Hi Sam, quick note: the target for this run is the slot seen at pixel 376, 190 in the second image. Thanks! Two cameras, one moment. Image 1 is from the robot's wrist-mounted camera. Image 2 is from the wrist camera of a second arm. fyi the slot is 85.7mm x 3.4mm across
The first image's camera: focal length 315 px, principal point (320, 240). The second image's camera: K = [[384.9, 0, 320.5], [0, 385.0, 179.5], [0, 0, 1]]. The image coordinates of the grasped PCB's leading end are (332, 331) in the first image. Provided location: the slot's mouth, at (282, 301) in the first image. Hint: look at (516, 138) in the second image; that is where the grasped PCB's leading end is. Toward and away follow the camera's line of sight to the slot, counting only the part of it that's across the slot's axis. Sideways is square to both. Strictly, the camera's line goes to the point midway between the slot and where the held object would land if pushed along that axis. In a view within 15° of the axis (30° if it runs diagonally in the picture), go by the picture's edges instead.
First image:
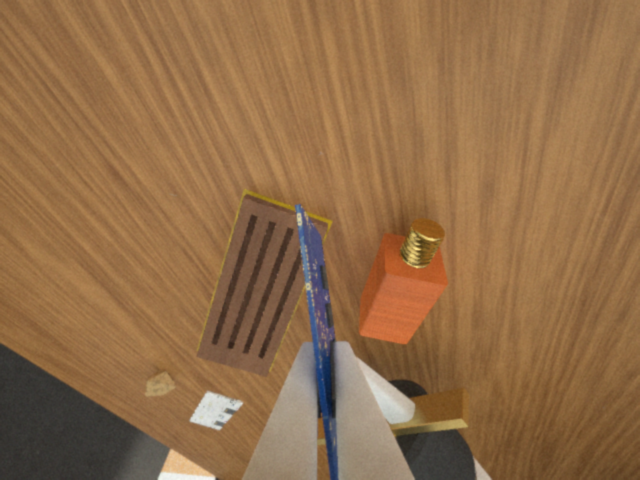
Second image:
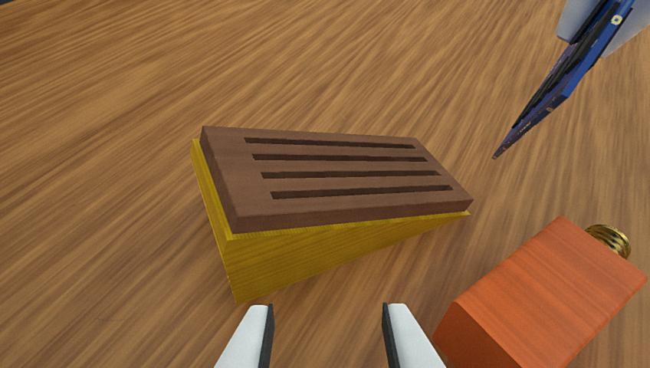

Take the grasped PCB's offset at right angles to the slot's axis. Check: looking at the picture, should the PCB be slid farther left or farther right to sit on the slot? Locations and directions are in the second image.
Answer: Farther left
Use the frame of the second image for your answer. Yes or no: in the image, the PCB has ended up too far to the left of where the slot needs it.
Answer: No
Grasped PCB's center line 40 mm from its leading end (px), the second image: (592, 26)
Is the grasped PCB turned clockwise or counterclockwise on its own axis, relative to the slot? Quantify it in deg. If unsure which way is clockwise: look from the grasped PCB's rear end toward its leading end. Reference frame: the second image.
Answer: Counterclockwise, 31°
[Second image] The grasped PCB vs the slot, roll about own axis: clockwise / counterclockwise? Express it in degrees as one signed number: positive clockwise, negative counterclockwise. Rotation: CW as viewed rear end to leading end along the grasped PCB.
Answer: -31
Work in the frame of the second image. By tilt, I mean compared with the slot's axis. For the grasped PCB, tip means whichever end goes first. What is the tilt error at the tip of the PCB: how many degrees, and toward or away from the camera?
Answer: 32° toward the camera
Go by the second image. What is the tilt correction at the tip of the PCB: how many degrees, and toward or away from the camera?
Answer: 32° away from the camera
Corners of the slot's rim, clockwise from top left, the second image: (270, 191), (449, 184), (453, 189), (274, 198)
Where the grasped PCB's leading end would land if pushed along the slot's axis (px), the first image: (330, 284)
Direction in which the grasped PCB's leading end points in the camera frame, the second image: [-0.54, 0.84, 0.06]
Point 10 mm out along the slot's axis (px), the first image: (280, 312)
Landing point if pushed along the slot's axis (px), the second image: (446, 227)
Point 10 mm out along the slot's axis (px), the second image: (388, 170)
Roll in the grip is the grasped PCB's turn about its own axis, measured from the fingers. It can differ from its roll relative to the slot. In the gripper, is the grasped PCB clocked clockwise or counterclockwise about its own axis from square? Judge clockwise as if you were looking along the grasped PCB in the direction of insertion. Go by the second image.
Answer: Counterclockwise
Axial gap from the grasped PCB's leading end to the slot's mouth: 40.5 mm
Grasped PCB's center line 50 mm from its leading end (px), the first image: (318, 352)
